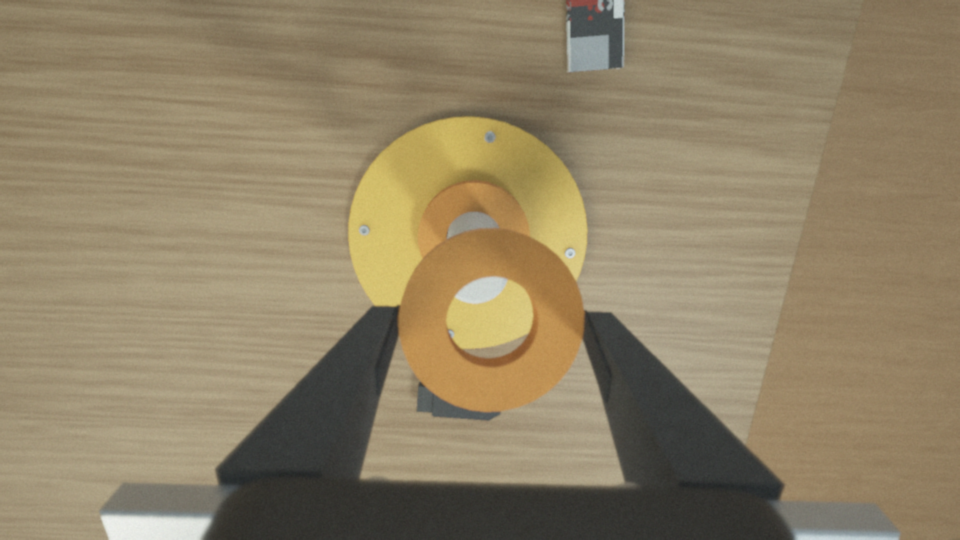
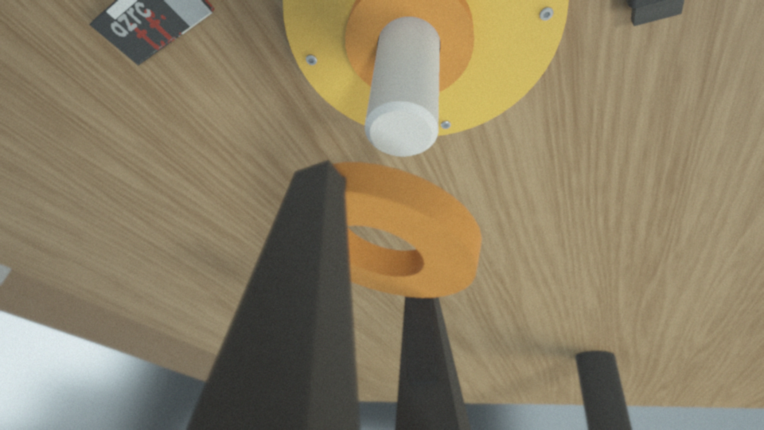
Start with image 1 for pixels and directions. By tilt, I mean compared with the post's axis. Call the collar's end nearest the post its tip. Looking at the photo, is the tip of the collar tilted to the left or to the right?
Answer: To the left.
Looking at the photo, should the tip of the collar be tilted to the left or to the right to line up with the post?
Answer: To the right.
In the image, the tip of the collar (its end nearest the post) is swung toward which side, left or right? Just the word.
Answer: left
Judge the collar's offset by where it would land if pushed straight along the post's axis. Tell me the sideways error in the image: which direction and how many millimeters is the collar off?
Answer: Right, 3.8 mm
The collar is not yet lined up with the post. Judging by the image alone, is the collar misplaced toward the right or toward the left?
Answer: Toward the right
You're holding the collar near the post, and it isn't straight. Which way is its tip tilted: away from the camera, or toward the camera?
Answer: away
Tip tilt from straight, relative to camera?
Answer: 10° away from the camera.
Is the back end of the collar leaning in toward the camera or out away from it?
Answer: toward
